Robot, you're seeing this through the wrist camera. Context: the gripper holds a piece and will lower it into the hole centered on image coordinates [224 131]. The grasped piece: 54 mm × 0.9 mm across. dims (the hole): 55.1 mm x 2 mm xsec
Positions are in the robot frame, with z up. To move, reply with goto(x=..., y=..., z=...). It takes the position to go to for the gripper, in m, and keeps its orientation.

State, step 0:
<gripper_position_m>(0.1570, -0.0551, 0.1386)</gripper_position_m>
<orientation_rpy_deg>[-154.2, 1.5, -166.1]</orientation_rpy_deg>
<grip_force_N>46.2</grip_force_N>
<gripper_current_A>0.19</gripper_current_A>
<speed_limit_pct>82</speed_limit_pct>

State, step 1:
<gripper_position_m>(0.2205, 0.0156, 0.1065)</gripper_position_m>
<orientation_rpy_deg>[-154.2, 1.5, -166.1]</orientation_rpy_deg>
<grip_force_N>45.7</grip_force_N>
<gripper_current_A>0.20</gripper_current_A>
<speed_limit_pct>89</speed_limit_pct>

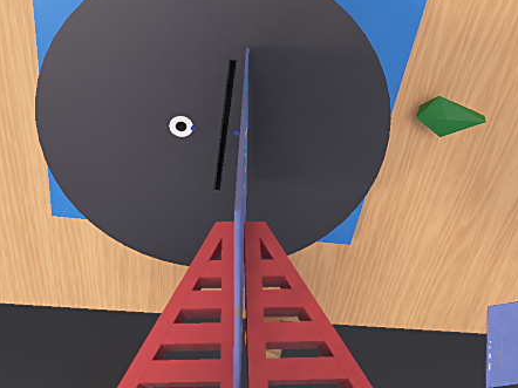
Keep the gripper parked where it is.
goto(x=0.2205, y=0.0156, z=0.1065)
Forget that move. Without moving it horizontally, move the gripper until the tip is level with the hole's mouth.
goto(x=0.2205, y=0.0156, z=0.1040)
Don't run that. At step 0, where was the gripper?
(0.1570, -0.0551, 0.1386)
